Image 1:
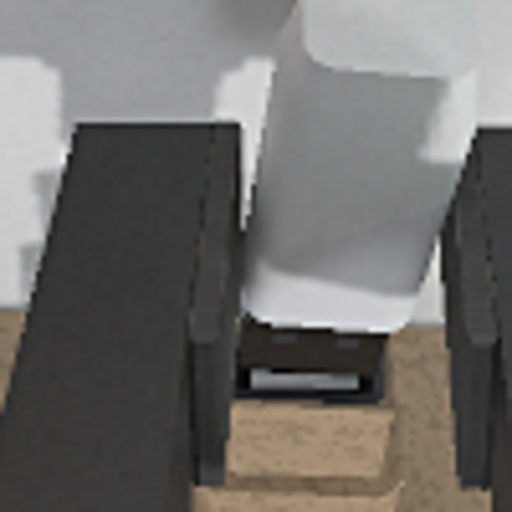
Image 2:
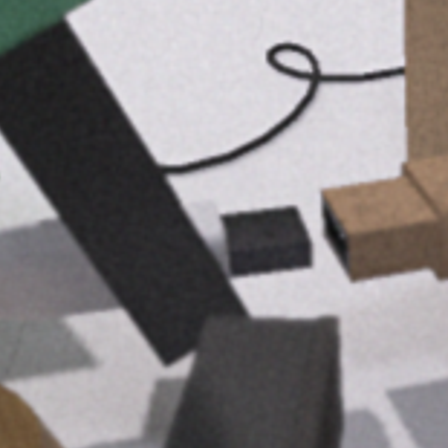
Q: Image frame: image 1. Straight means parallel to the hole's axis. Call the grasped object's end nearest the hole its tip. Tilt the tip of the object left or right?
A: Right
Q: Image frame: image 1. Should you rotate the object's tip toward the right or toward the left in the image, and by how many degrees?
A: Toward the right, 4°
